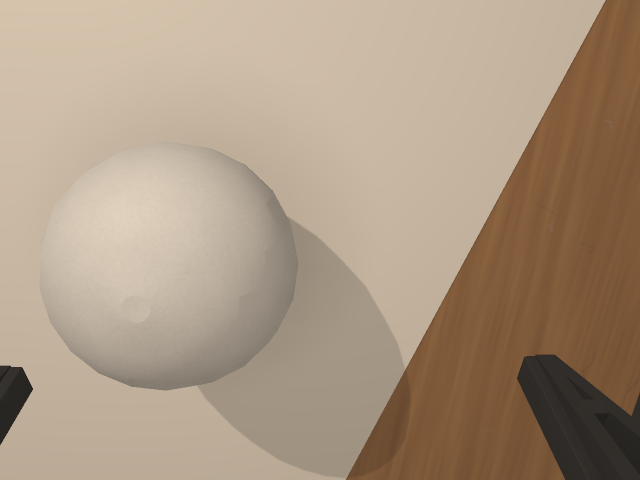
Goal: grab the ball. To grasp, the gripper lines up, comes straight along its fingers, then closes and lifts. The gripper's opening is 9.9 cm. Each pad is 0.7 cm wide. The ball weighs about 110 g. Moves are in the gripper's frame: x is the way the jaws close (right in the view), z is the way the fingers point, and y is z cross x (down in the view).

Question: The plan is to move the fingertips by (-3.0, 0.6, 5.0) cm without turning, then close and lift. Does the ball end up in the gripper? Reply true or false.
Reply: true

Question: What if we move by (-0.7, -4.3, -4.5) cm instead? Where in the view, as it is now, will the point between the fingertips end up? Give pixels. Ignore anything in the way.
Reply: (129, 452)

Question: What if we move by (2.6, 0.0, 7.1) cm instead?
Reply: (366, 202)
